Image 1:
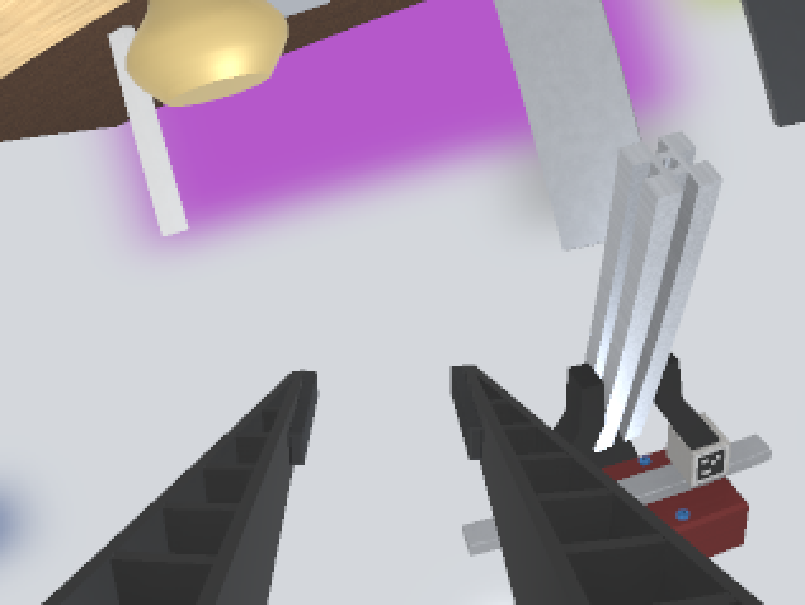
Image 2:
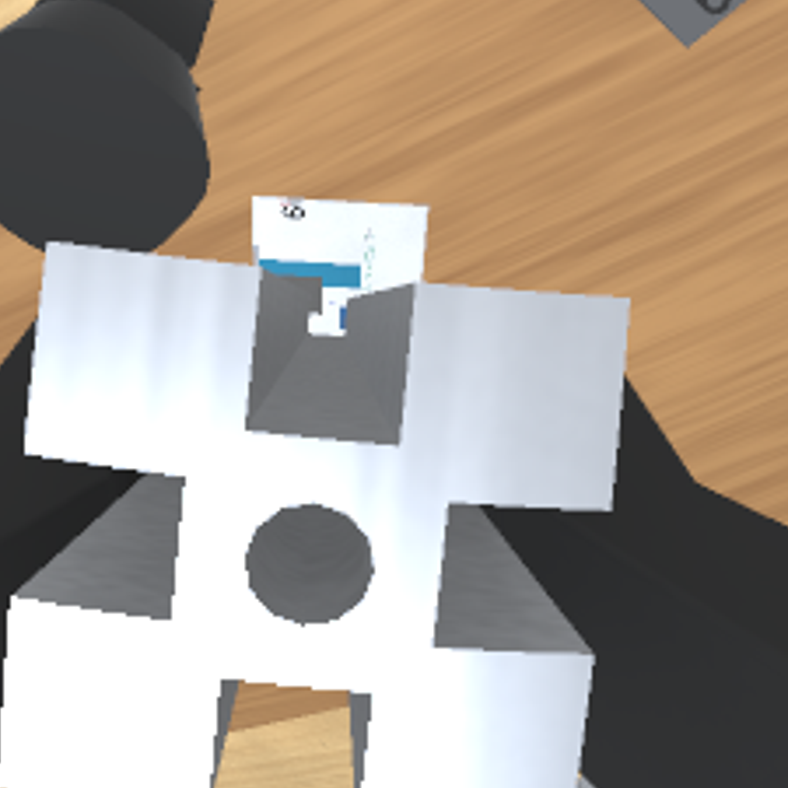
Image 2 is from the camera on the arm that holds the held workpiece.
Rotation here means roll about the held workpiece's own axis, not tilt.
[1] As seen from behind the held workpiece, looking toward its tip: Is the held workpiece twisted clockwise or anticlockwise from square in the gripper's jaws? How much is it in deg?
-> Clockwise, 4.1 degrees
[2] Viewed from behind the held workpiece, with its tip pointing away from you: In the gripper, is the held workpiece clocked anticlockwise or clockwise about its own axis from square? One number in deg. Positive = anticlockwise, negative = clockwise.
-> -4.1
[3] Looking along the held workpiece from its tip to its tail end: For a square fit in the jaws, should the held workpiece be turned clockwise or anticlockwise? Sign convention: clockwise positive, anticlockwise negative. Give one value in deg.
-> 4.1
